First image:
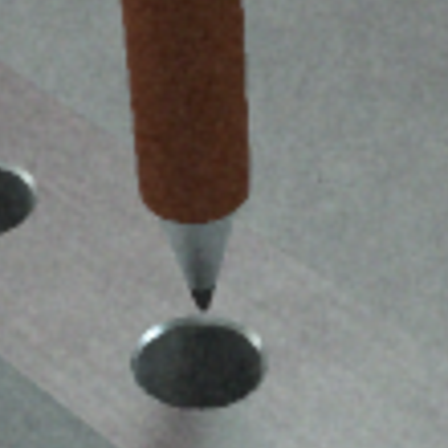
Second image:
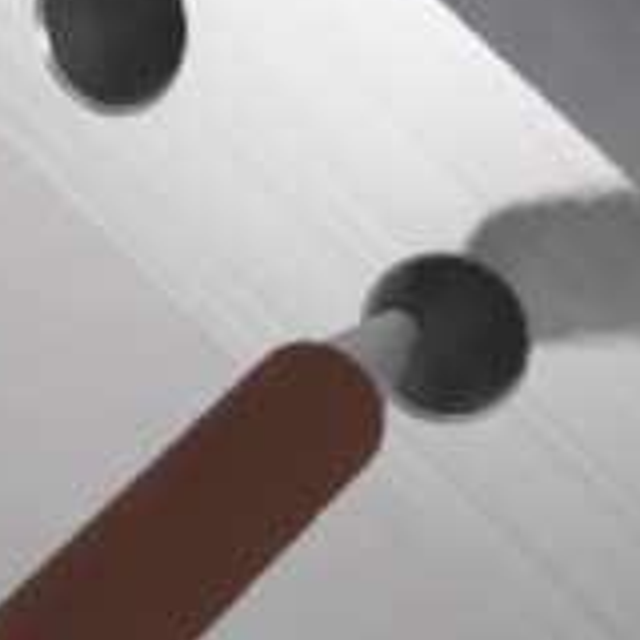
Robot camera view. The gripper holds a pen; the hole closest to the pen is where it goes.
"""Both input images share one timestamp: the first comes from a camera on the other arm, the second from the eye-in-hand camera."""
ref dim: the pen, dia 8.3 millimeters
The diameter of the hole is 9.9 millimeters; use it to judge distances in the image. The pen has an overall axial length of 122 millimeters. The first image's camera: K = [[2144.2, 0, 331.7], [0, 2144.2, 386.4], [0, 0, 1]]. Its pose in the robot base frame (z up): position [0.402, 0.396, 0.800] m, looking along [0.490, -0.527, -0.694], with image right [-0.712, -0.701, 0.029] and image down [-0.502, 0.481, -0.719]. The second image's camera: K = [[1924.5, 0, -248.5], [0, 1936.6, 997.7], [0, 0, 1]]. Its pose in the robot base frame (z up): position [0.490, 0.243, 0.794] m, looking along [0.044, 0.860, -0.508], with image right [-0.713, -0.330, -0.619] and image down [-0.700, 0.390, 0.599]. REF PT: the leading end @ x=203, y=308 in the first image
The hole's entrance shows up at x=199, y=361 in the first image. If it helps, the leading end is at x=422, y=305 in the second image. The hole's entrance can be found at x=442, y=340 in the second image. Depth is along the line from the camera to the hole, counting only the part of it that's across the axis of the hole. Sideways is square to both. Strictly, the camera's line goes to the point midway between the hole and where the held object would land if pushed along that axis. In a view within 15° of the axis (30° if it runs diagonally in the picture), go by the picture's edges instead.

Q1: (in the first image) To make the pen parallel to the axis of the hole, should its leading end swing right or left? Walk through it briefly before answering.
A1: Leading end at x=203, y=308
20 mm back along its center line: x=189, y=109
If it were straight, that would be at x=200, y=101
The difference has a component of 10.5 px left
At about 13.95 px/mm, that's 10.5 / 13.95 = 0.8 mm
Its rear end leans asin(0.8 / 20) = 2° that way, so its leading end points right
Answer: left
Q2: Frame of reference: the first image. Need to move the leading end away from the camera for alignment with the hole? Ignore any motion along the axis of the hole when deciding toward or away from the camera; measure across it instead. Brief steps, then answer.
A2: The first image: leading end at x=203, y=308, hole at x=199, y=361
The second image: leading end at x=422, y=305, hole at x=442, y=340
Let g be the gap along the axis, d the offset away from the first image's camera, and s the offset to the right in the first image
s ≈ 0.4 mm
In the first image it looks 4.2 mm out along the axis: 0.73 g + 0.69 d = 4.2
In the second image it looks -0.5 mm out along the axis: 0.55 g - 0.54 d - 0.64 s = -0.5
Solving: g = 2.7 mm, d = 3.2 mm
Answer: no
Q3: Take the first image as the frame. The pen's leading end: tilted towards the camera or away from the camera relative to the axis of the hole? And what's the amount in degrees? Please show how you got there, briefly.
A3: Leading end at x=203, y=308
20 mm back along its center line: x=189, y=109
If it were straight, that would be at x=200, y=101
The difference has a component of 7.4 px towards the camera
At about 8.37 px/mm, that's 7.4 / 8.37 = 0.9 mm
Its rear end leans asin(0.9 / 20) = 3° that way, so its leading end points away from the camera
Answer: away, 3°
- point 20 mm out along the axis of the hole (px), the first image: x=195, y=159
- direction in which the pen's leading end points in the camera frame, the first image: [0.01, 0.69, 0.73]
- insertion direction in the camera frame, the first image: [-0.03, 0.72, 0.69]
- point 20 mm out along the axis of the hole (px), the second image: x=284, y=496
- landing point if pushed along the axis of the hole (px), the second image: x=442, y=286
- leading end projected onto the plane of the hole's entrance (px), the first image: x=204, y=333
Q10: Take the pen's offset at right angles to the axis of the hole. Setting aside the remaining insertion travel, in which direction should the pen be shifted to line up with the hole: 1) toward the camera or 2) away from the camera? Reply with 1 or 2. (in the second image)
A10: 2
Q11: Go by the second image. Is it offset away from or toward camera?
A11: Toward
